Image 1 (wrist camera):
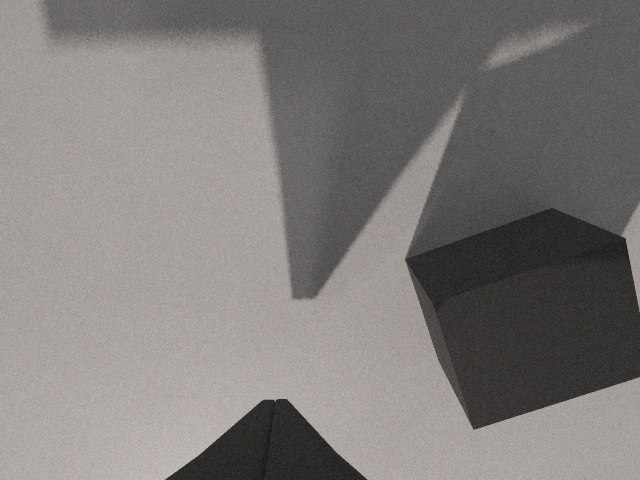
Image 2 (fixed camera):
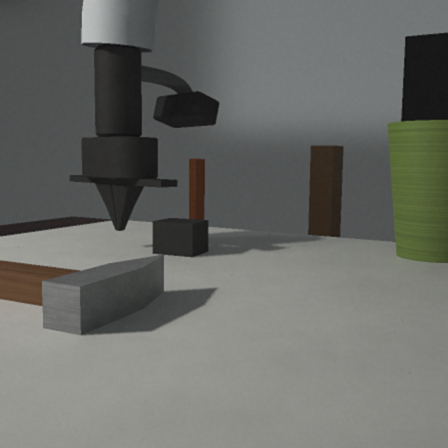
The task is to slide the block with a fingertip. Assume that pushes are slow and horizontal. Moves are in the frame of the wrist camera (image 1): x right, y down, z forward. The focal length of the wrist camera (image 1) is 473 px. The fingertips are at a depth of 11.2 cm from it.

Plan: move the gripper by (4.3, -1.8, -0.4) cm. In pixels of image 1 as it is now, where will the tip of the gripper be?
(461, 335)

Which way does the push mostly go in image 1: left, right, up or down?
right

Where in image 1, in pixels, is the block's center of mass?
(515, 310)

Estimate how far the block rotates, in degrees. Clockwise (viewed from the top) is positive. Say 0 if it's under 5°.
0
